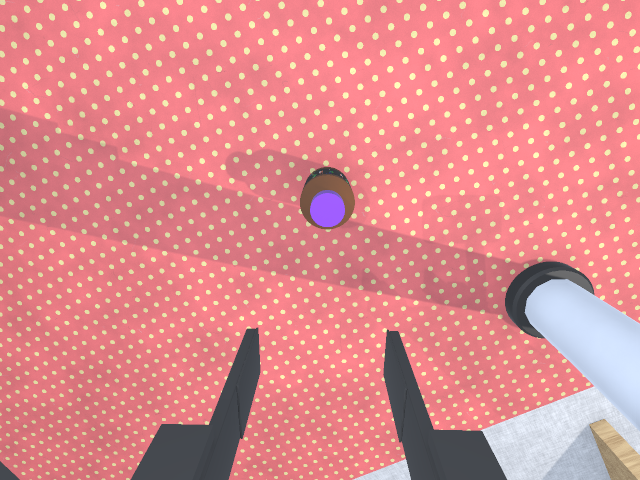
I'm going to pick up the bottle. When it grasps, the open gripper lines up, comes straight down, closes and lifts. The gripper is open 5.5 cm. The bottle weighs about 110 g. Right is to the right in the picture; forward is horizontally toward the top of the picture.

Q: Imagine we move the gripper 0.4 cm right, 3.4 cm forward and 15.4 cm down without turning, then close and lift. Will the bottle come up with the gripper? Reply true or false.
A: true

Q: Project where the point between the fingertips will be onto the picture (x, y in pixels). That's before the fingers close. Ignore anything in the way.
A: [328, 203]
